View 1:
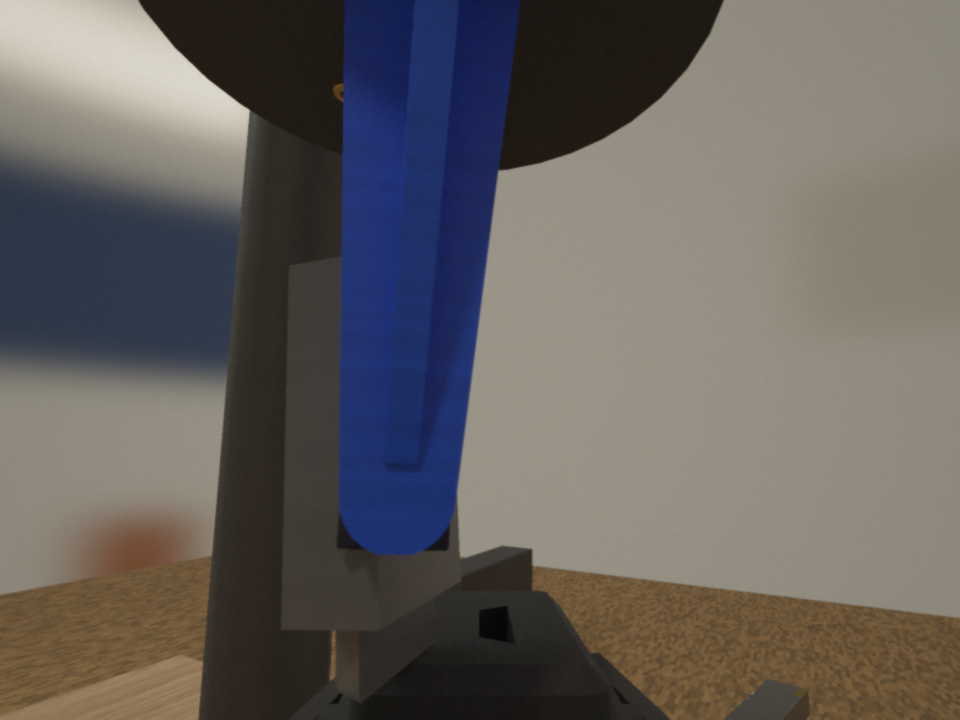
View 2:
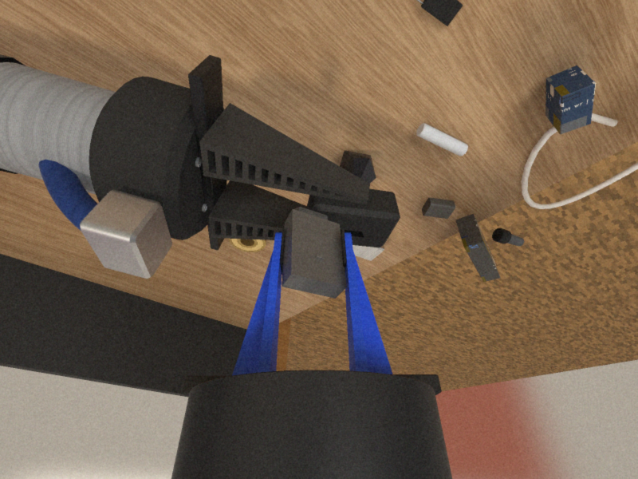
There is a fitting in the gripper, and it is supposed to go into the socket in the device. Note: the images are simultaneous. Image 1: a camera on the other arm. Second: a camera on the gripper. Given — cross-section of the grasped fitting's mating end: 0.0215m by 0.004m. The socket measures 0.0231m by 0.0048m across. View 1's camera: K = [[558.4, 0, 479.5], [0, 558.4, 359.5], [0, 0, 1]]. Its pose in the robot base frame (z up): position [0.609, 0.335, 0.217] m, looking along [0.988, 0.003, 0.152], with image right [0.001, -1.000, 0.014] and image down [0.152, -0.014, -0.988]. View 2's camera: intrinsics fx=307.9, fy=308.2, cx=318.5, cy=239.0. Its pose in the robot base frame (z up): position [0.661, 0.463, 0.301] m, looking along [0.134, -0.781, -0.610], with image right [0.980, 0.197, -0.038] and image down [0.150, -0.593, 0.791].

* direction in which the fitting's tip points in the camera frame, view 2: [-0.04, -0.76, 0.65]
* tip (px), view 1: (387, 668)
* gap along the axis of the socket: 0 mm
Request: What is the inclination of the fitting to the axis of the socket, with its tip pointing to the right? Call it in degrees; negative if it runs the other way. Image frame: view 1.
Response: 3
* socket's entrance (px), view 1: (495, 622)
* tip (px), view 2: (311, 213)
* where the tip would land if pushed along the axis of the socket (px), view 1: (387, 670)
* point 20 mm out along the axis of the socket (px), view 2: (349, 262)
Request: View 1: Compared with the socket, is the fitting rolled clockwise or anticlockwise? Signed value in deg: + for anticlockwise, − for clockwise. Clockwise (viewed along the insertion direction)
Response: -15
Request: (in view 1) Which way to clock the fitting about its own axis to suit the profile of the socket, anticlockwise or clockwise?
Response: anticlockwise
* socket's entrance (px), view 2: (346, 232)
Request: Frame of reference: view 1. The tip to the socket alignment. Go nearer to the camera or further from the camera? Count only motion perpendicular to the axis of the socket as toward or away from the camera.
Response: further
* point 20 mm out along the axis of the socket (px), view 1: (494, 487)
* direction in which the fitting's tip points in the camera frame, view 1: [0.05, 0.97, -0.22]
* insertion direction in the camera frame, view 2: [-0.02, -0.79, 0.61]
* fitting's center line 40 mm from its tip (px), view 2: (314, 278)
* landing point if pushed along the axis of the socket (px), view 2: (311, 213)
